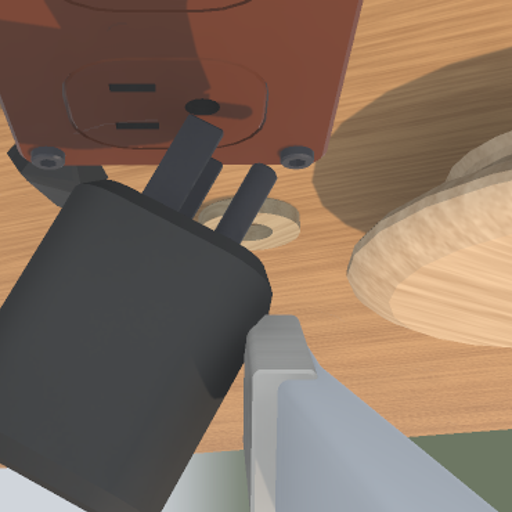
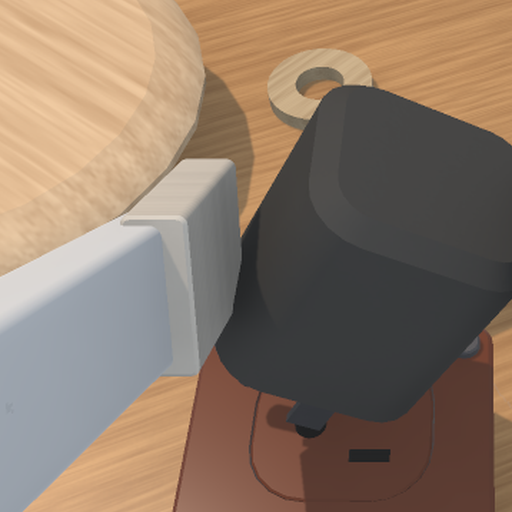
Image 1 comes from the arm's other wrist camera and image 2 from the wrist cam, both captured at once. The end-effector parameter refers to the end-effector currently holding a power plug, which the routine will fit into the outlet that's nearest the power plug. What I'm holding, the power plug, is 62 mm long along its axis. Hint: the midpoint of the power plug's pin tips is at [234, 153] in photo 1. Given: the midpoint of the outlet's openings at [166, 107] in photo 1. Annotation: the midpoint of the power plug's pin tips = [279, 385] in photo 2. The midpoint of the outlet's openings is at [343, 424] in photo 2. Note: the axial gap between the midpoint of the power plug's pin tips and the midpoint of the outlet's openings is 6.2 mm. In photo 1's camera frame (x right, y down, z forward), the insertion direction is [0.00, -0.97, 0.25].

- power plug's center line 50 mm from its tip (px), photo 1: [82, 414]
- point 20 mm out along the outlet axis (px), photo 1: [165, 221]
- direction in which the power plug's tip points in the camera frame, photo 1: [0.48, -0.85, 0.19]
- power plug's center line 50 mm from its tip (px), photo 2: [399, 223]
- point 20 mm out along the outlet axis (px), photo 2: [331, 363]
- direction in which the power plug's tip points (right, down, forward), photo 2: [-0.48, 0.59, 0.65]
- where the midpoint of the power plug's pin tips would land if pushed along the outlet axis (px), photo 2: [284, 403]
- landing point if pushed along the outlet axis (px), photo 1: [234, 119]

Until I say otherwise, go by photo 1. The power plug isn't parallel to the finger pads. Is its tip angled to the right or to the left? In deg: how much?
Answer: right, 29°

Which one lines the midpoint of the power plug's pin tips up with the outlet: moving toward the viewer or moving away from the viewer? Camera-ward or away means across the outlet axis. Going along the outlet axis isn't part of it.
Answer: toward

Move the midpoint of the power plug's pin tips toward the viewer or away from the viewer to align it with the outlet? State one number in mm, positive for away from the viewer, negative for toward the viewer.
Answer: -4

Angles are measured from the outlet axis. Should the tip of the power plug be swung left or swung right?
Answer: It should be swung left.

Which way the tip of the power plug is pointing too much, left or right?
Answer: It points too much to the right.

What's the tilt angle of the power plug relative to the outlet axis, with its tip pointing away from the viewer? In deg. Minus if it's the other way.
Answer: -2

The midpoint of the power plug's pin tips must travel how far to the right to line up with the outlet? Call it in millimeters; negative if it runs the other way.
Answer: -11
